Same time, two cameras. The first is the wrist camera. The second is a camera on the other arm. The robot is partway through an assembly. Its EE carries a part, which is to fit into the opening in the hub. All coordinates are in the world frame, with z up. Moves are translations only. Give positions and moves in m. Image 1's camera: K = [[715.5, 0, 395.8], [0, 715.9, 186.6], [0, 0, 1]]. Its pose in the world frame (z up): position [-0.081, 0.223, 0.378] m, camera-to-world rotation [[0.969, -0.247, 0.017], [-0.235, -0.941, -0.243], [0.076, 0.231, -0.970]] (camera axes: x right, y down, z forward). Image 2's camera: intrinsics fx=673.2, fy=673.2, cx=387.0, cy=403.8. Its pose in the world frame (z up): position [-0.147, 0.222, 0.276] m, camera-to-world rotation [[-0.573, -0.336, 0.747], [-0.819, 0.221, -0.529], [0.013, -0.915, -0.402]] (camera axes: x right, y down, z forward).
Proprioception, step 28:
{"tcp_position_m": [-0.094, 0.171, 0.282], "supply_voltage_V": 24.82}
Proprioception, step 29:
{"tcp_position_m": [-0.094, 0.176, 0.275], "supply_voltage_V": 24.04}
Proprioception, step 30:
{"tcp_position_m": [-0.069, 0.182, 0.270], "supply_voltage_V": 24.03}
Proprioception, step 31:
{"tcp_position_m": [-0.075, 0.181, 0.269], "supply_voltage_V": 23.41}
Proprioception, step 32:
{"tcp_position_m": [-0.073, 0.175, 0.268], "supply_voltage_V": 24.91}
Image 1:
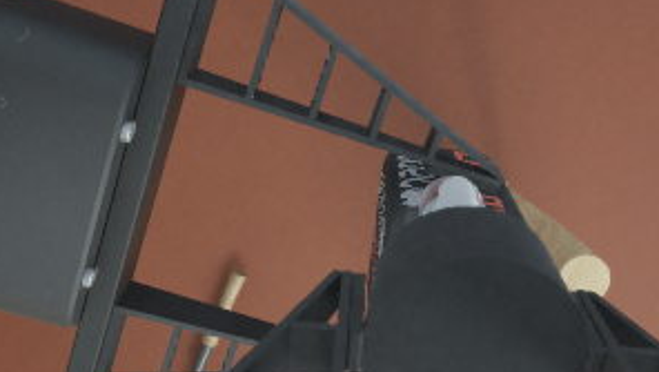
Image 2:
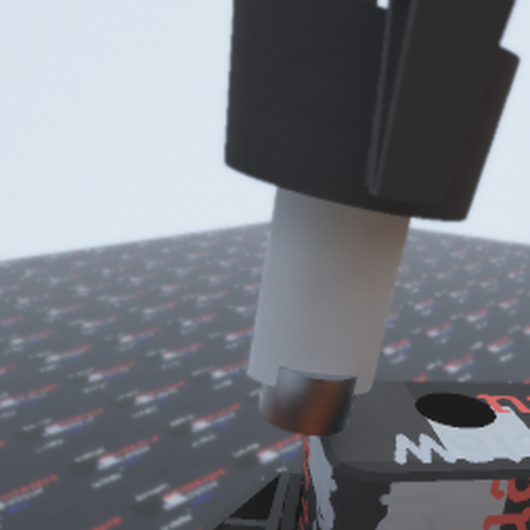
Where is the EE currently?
[-0.073, 0.175, 0.268]
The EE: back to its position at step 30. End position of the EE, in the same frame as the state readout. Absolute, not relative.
[-0.069, 0.182, 0.270]
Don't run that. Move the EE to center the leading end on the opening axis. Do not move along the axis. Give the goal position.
[-0.075, 0.148, 0.266]
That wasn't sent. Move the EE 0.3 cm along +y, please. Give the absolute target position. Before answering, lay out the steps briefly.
Now at [-0.073, 0.175, 0.268]
Move by [0.000, 0.003, 0.000]
x: -0.073 + 0.000 = -0.073
y: 0.175 + 0.003 = 0.178
z: 0.268 + 0.000 = 0.268
Answer: [-0.073, 0.178, 0.268]
